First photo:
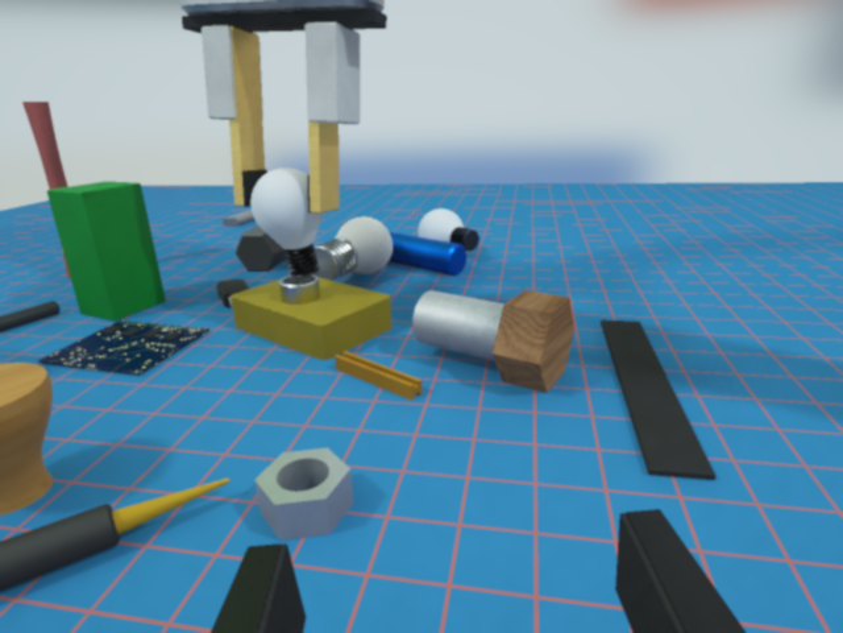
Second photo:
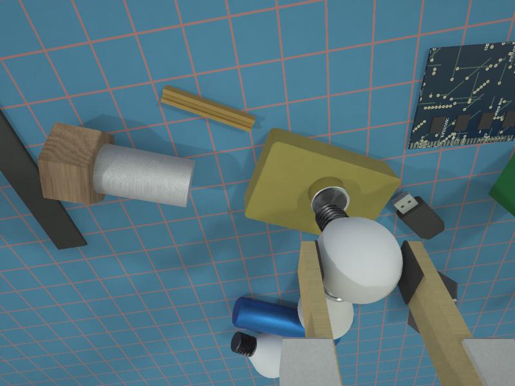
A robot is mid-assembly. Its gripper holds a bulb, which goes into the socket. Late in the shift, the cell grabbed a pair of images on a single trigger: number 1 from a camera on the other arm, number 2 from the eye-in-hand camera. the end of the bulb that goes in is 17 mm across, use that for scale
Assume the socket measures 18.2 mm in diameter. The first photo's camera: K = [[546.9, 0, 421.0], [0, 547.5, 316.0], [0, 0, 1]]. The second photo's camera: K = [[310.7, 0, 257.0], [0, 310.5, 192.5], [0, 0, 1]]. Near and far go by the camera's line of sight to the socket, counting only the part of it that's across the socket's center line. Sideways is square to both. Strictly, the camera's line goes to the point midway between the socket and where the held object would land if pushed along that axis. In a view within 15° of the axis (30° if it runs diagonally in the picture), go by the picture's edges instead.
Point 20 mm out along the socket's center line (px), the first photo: (294, 244)
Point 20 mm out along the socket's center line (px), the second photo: (340, 226)
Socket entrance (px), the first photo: (298, 279)
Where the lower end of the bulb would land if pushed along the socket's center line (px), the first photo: (305, 276)

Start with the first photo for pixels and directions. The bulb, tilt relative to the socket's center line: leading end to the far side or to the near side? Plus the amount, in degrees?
4° to the far side

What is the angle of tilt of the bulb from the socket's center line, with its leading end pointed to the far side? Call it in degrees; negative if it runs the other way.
4
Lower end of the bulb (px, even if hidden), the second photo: (329, 215)

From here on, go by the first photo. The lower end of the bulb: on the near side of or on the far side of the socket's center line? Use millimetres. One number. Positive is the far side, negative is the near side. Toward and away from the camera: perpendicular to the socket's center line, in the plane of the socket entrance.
4.9

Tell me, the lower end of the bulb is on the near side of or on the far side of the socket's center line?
Far side

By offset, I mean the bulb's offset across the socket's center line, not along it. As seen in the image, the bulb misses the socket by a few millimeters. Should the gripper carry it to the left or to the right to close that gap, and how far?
To the left, 4.0 mm

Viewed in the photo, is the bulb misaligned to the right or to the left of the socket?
Right
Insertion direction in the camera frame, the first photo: [0.03, 0.93, 0.37]
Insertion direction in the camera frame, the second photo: [-0.04, -0.56, 0.83]
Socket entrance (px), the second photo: (330, 203)
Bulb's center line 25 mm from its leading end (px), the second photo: (345, 240)
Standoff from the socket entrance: 2.7 mm
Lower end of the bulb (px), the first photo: (305, 272)
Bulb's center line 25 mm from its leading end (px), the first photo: (294, 230)
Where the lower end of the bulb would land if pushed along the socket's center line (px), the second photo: (328, 212)
